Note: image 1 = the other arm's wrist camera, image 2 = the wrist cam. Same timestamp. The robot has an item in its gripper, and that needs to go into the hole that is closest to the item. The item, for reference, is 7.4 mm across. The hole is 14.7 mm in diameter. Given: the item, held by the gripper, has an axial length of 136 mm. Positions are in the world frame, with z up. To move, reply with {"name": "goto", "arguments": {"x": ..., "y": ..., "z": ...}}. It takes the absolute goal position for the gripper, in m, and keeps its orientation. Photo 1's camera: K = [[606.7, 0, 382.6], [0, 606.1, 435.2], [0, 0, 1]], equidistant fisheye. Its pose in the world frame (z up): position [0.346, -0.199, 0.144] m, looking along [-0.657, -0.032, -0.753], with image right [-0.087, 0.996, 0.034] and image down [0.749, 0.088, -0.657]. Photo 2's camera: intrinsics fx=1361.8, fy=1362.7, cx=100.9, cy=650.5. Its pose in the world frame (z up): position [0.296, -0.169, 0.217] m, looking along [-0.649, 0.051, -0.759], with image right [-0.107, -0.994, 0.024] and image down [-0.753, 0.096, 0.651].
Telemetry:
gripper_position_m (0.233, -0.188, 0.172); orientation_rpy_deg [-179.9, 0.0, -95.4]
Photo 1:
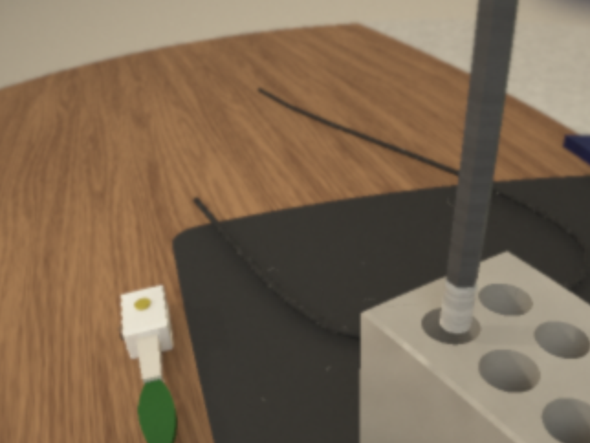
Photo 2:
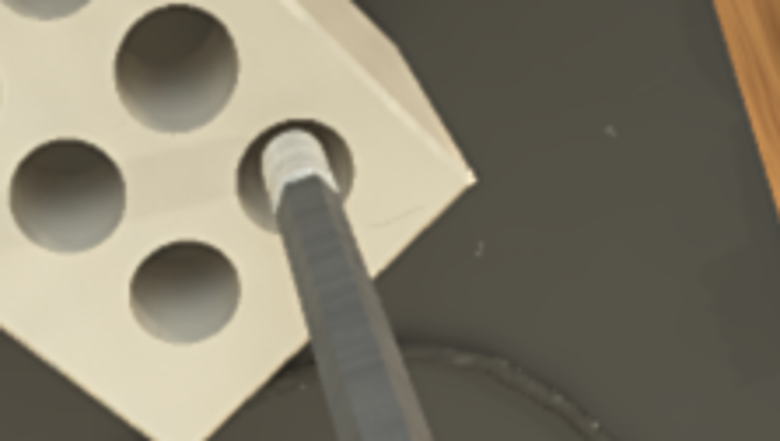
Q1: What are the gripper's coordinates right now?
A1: (0.233, -0.188, 0.172)

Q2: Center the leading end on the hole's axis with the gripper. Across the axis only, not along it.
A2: {"name": "goto", "arguments": {"x": 0.230, "y": -0.189, "z": 0.172}}

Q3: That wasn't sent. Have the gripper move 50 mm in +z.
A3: {"name": "goto", "arguments": {"x": 0.233, "y": -0.188, "z": 0.222}}
